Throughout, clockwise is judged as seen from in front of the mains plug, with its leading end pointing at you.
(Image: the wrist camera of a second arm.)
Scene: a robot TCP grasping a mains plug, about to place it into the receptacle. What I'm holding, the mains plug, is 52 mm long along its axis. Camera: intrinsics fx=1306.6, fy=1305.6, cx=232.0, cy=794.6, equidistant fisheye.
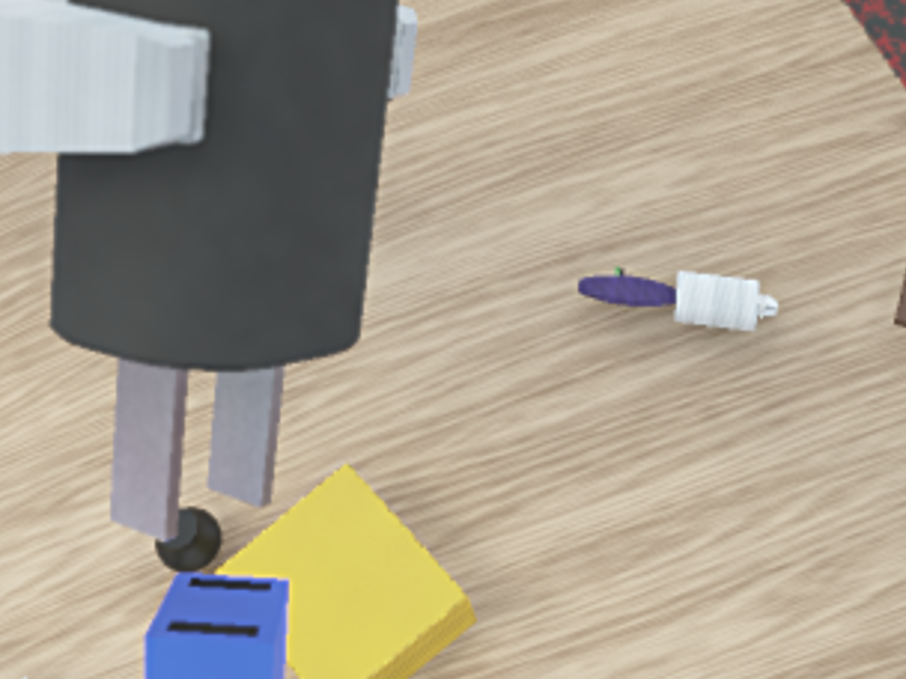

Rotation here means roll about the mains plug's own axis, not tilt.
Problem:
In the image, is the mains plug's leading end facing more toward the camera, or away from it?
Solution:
away
